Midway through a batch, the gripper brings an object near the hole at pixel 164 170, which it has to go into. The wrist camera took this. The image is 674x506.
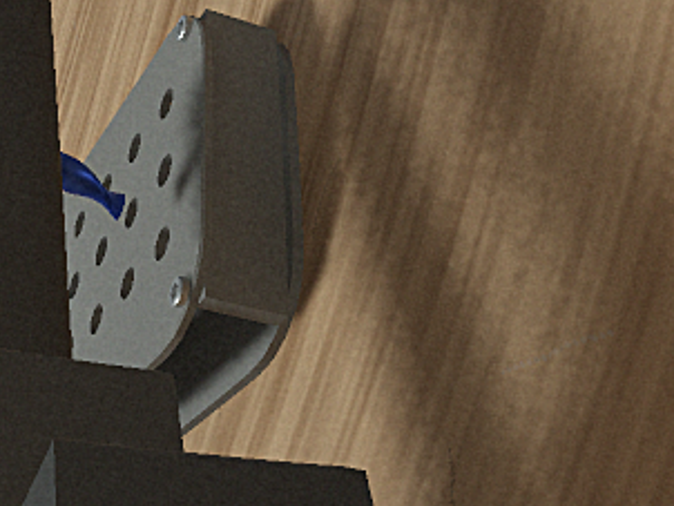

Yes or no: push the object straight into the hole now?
No. Swing the object's rear end 16 degrees down in the image and 7 degrees away from the camera, pivoting on its leading end. Move the object 0.68 cm up in the image and 0.59 cm away from the camera. Then slide it straight in.
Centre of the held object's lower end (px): [119, 207]
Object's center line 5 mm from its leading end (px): [92, 189]
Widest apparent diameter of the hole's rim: 35 px
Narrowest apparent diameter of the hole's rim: 11 px
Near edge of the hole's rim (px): [169, 171]
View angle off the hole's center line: 71 degrees
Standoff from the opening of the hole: 0.69 cm
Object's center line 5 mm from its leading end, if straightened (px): [86, 198]
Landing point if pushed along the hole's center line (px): [164, 219]
